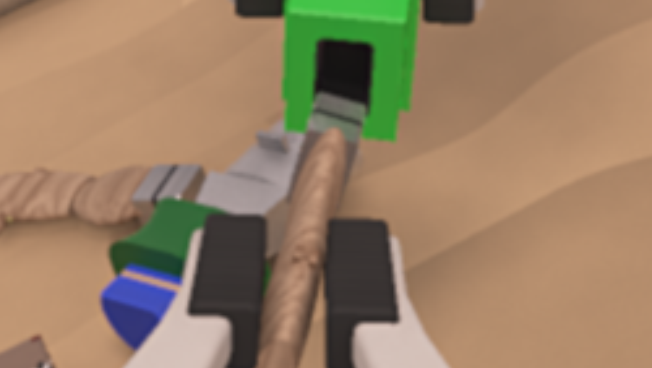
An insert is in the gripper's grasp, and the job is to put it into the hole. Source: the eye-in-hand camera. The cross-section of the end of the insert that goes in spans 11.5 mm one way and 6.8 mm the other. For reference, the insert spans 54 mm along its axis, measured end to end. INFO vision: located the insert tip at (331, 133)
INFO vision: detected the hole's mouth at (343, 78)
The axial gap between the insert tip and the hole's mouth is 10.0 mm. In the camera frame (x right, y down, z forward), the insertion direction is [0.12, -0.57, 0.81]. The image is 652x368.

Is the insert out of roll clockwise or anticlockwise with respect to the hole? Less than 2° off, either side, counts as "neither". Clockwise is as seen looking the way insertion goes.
Clockwise
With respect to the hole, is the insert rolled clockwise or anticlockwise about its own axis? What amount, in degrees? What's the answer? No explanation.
12° clockwise
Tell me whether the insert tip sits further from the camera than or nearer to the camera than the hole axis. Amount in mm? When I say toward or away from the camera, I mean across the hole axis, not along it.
2 mm further
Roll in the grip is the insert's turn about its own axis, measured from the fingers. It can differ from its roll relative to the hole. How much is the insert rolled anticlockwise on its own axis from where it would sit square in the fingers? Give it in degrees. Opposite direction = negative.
-13
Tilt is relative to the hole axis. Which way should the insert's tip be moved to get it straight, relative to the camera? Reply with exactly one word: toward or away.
toward
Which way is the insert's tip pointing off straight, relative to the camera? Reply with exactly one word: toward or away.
away
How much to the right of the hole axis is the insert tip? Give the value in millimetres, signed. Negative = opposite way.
0
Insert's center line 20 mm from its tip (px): (311, 212)
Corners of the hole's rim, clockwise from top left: (318, 39), (372, 44), (366, 116), (315, 111)
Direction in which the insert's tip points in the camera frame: [0.14, -0.45, 0.88]
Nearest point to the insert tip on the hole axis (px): (336, 121)
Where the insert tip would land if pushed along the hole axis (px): (338, 90)
